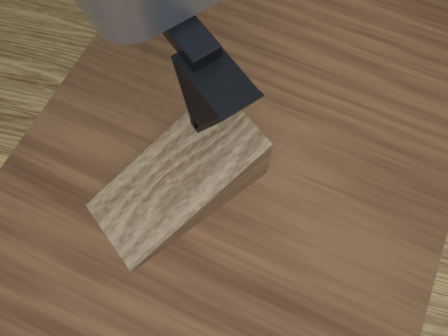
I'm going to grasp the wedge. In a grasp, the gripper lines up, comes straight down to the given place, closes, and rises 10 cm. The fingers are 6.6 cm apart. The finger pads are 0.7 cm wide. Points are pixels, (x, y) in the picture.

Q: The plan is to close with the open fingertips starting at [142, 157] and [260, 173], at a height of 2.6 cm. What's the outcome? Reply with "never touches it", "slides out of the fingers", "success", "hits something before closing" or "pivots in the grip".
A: slides out of the fingers
